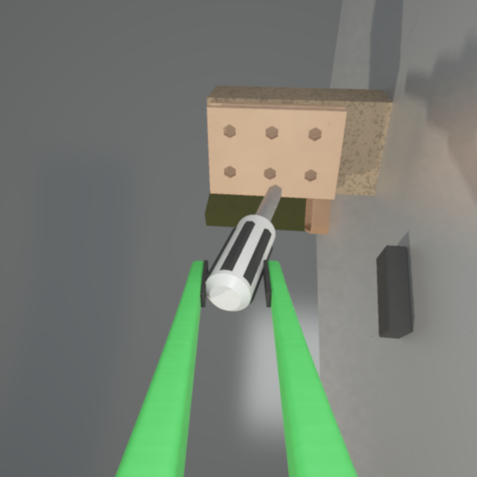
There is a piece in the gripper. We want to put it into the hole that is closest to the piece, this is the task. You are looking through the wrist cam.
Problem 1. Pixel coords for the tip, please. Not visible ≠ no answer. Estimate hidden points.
(275, 190)

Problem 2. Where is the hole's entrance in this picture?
(269, 173)

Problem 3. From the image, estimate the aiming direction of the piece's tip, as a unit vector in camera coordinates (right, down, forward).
[0.28, -0.54, 0.79]

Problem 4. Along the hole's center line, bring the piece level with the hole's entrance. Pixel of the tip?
(277, 164)

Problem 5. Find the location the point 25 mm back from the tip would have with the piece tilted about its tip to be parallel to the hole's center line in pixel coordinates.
(273, 213)

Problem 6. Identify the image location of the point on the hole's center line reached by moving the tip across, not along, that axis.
(266, 200)

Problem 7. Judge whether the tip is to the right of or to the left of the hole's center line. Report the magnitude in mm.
4 mm right

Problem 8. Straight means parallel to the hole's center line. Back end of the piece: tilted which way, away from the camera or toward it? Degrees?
Away from the camera, 2°

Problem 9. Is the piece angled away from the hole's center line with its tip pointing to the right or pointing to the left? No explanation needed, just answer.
right

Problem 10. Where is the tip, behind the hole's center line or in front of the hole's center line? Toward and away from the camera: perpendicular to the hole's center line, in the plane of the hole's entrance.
in front
